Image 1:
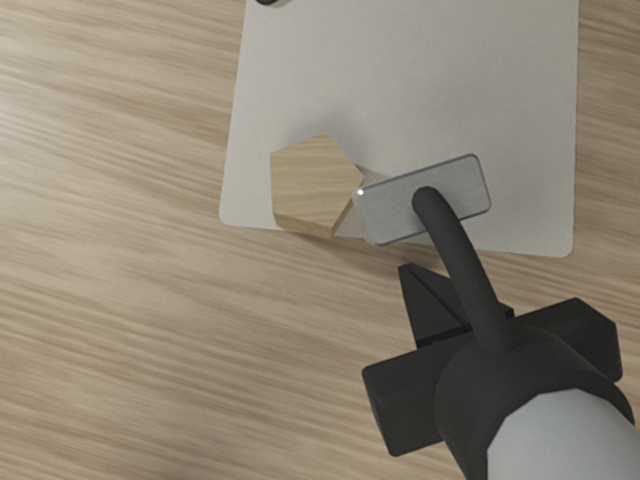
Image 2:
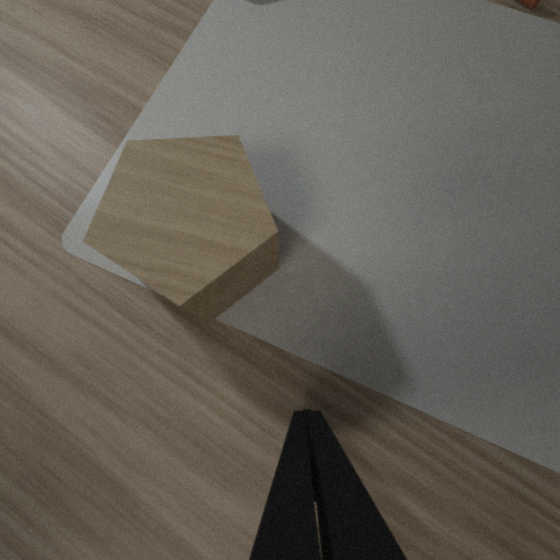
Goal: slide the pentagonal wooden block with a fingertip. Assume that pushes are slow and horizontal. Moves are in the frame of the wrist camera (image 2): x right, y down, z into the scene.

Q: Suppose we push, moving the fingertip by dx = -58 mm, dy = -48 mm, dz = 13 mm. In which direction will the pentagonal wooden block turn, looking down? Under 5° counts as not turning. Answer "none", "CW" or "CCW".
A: CW
